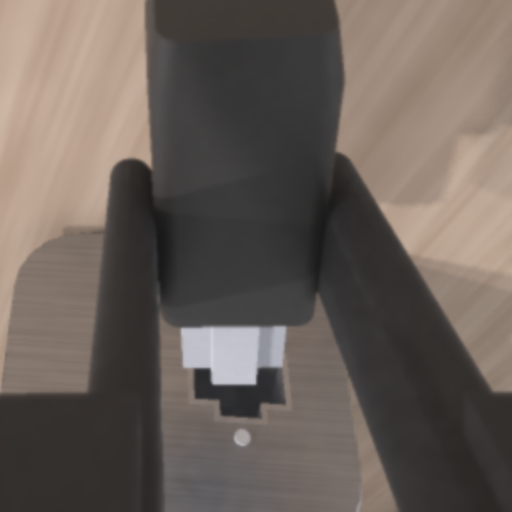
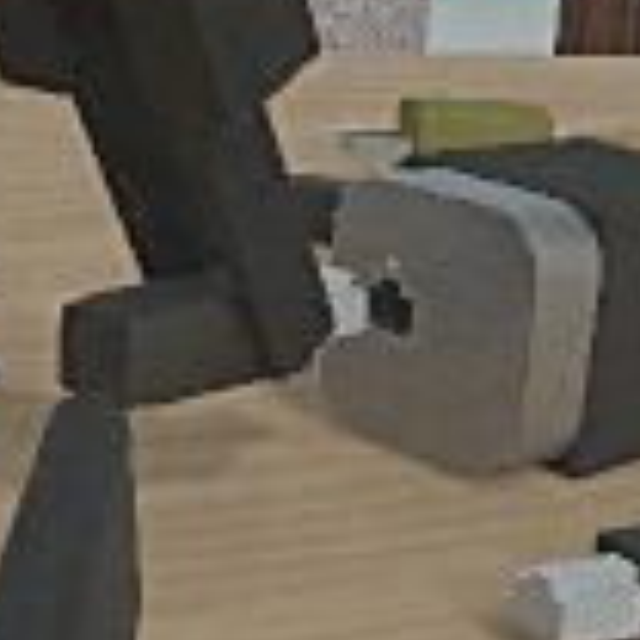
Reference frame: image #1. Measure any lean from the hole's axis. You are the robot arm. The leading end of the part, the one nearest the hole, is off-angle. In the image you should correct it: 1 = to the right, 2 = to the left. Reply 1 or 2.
2
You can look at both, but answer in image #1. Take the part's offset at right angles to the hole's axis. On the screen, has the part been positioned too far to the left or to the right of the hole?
It has been positioned too far to the left.
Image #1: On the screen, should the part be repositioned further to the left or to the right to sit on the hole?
It should be repositioned further to the right.
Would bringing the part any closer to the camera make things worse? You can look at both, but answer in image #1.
Yes
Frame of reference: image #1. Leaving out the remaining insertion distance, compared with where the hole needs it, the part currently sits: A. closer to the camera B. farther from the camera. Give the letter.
A
